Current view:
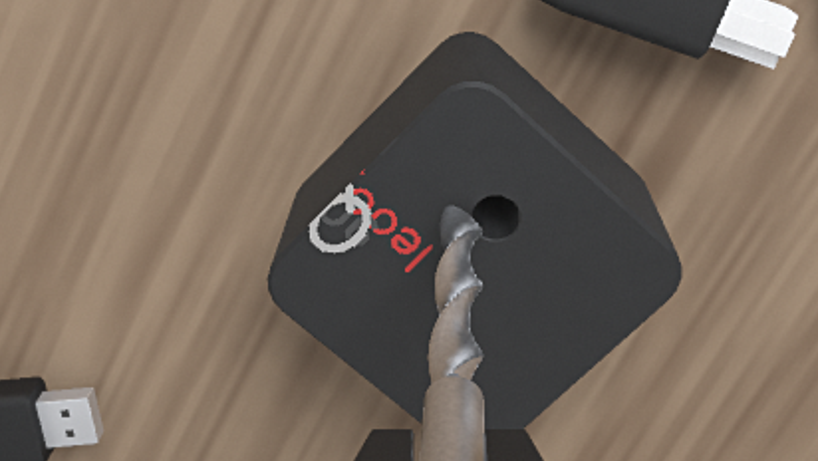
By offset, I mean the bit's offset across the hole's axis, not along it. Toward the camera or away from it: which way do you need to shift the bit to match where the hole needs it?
Away

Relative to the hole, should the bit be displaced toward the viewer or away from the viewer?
Away from the viewer

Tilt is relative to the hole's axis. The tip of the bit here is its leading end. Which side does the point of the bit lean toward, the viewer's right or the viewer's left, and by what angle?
The viewer's right, 2°

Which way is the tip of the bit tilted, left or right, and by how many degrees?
Right, 2 degrees

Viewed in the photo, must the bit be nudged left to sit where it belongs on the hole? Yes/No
No

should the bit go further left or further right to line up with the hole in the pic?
further right

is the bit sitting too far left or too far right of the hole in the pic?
too far left
